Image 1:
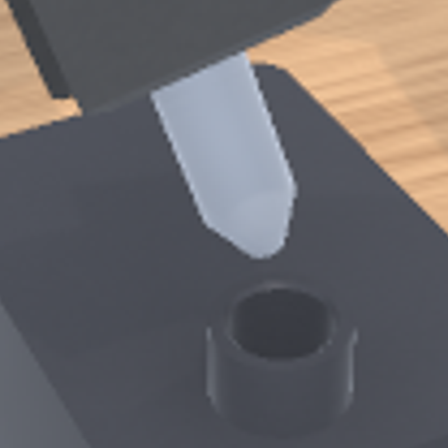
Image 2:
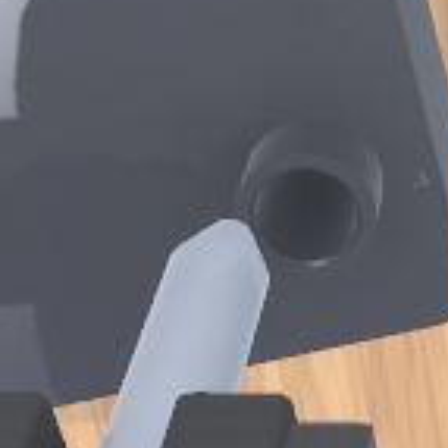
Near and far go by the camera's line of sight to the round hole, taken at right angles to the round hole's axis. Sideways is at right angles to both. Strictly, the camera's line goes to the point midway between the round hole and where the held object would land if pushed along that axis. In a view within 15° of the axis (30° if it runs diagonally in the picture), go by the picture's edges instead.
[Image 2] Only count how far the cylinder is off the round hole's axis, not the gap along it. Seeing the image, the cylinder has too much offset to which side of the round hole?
The left
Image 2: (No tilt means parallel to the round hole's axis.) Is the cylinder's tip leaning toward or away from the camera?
It's leaning toward the camera.
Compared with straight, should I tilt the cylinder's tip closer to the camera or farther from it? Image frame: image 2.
Farther from the camera.
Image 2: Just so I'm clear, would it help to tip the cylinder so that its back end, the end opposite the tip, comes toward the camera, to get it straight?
Yes
